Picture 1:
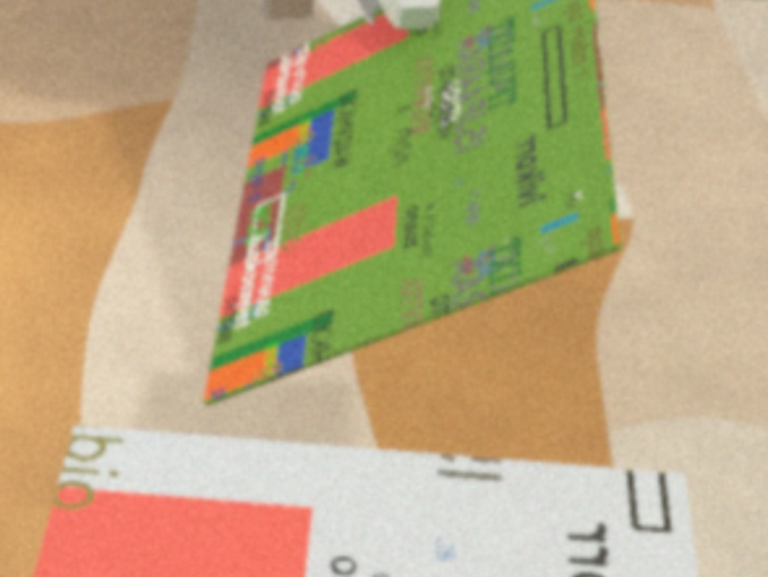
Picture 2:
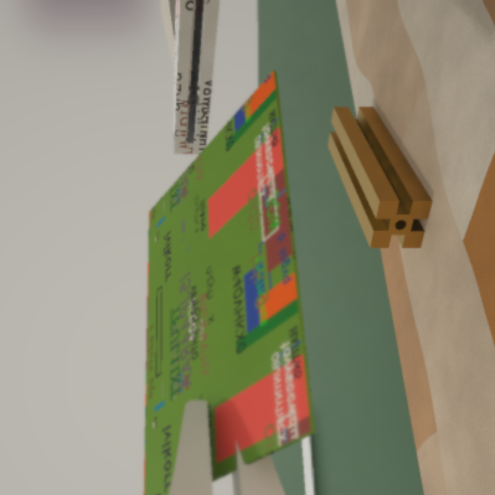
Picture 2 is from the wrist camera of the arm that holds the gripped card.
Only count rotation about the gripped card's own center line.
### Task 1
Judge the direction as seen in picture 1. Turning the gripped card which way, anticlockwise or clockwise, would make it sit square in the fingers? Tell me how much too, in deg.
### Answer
30.5° clockwise

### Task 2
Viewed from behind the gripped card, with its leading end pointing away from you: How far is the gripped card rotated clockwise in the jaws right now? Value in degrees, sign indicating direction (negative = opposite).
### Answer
30.5

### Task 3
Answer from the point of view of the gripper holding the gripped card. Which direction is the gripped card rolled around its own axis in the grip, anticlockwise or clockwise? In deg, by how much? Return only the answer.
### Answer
30.5° clockwise
